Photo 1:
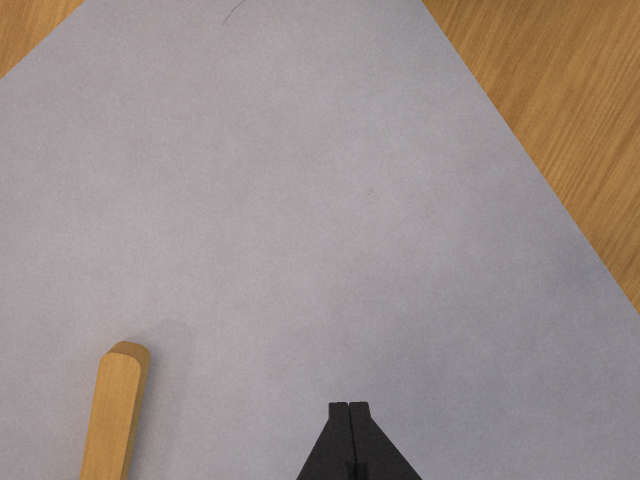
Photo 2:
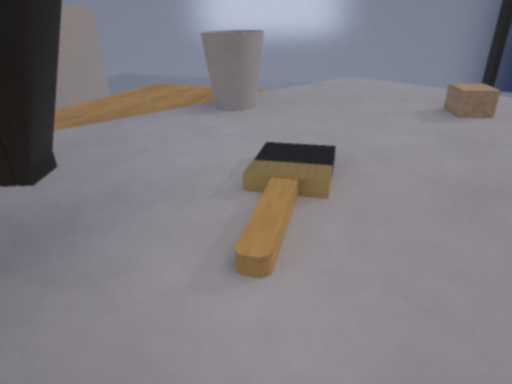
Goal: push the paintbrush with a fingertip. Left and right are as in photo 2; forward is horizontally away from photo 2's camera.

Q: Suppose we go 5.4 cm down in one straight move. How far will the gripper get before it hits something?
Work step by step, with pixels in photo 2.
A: Path of the gripper's tip: [30, 176] to [64, 274]
Height above the table: 4.8 cm to -0.6 cm
After 4.8 cm, a finger hits the table at [37, 278].
Answer: About 4.8 cm
